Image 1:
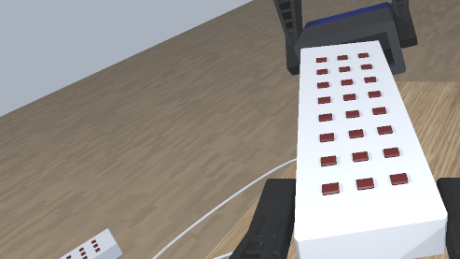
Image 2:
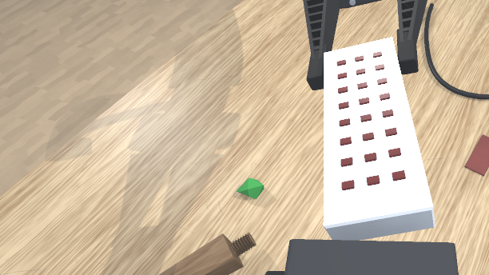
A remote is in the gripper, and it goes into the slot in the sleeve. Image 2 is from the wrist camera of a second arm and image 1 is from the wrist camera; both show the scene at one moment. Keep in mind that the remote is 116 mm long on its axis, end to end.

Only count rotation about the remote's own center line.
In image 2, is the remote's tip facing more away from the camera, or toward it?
Toward

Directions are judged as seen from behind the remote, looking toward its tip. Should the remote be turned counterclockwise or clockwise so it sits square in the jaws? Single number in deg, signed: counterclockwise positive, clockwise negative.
-2.8
